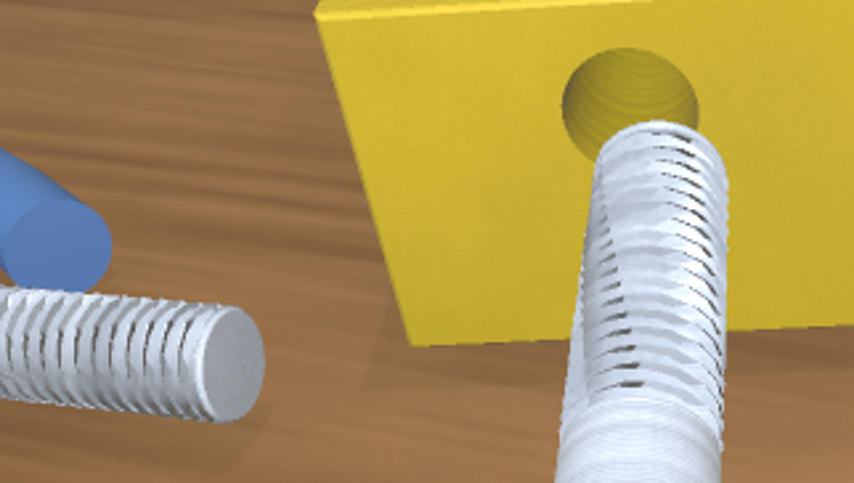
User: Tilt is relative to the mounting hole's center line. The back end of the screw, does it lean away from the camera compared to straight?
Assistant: Yes
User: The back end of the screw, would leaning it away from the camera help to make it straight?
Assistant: No
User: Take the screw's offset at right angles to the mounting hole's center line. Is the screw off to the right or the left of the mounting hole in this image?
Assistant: The right
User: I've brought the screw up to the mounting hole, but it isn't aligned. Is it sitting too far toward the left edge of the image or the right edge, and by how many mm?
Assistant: The right edge, 4.5 mm
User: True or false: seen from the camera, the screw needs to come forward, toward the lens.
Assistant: True
